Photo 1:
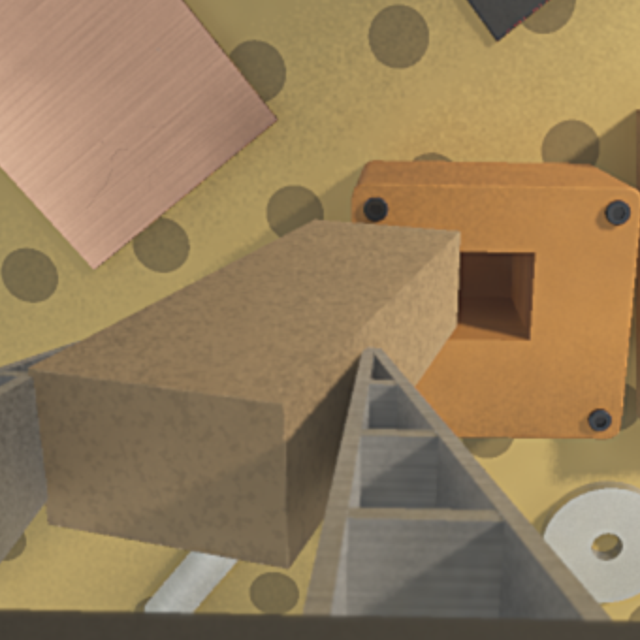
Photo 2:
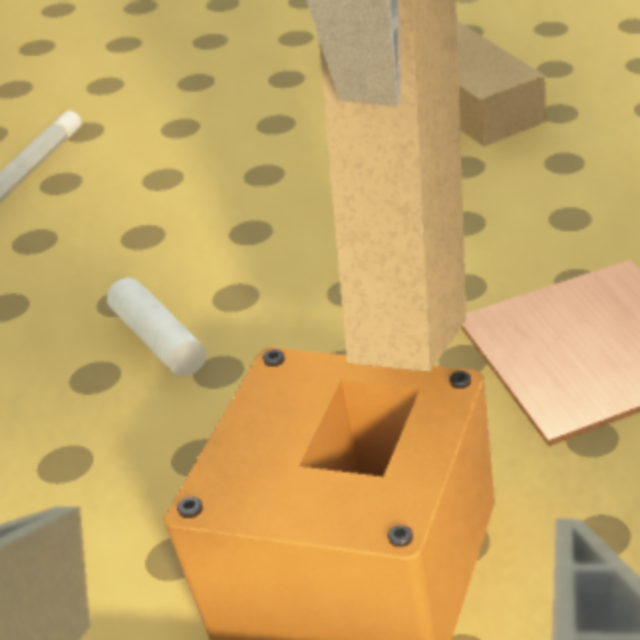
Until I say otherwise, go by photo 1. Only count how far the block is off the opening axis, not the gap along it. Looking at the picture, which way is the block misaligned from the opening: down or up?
Up
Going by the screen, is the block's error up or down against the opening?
The error is up on the screen.
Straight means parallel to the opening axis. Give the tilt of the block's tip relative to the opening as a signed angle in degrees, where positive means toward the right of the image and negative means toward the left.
+15°
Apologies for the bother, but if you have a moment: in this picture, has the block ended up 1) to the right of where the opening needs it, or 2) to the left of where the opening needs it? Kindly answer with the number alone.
2
